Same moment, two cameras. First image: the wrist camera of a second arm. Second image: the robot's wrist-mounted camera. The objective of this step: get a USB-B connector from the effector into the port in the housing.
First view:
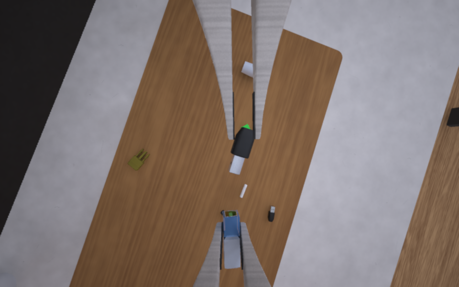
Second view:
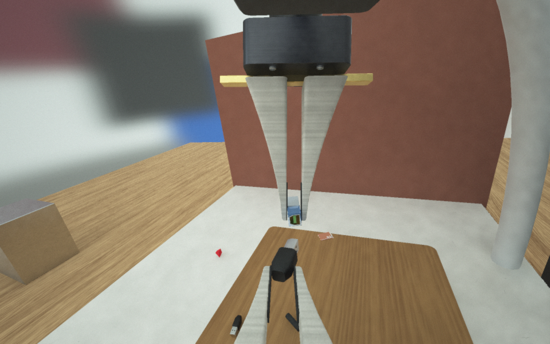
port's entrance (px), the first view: (230, 213)
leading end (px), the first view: (233, 172)
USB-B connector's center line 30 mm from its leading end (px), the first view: (247, 130)
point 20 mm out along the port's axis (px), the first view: (230, 184)
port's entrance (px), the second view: (294, 220)
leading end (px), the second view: (293, 243)
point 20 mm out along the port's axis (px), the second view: (296, 234)
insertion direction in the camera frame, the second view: [0.02, -0.29, 0.96]
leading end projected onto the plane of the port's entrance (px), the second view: (291, 222)
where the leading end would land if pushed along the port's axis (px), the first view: (234, 211)

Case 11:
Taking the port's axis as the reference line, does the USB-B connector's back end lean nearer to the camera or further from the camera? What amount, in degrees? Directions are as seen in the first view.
further, 2 deg

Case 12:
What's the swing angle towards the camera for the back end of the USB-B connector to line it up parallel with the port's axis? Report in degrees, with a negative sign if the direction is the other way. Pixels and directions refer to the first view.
2

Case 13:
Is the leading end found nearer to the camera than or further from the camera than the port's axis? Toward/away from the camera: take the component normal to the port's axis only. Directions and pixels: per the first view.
further

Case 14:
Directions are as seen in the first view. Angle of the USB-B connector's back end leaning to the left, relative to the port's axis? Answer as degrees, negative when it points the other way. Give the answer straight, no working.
-19

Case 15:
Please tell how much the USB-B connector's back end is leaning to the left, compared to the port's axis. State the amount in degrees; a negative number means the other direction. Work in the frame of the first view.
-19

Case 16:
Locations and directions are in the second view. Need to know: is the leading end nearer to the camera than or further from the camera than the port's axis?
further
